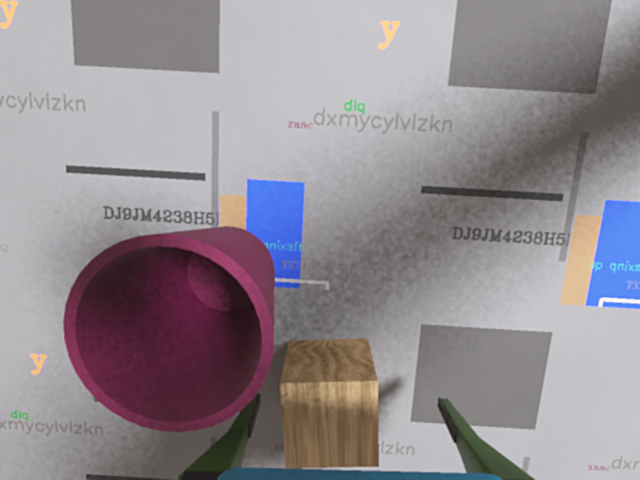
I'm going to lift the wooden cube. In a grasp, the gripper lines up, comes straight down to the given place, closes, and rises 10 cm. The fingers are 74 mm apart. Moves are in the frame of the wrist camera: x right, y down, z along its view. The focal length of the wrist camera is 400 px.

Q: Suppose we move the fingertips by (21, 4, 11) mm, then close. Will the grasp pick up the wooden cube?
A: No

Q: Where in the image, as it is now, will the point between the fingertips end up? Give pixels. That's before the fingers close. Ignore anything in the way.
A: (395, 399)

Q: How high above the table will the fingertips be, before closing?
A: 19 mm
